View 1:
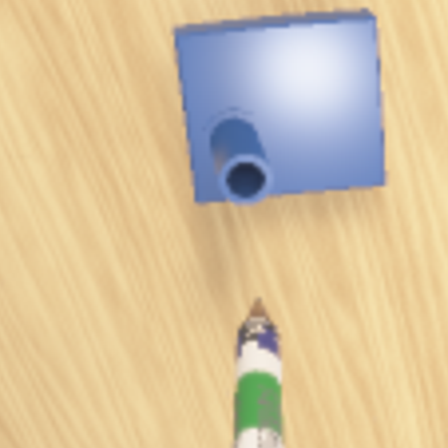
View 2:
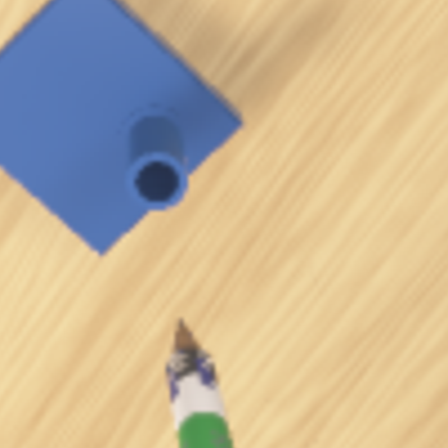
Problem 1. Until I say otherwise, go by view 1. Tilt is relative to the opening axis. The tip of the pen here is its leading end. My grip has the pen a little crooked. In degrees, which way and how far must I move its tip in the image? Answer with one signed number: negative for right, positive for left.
5°

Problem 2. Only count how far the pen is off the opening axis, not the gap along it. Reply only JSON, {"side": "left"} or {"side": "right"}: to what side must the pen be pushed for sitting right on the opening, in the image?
{"side": "right"}

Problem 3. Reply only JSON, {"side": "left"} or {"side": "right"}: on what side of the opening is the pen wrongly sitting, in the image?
{"side": "left"}
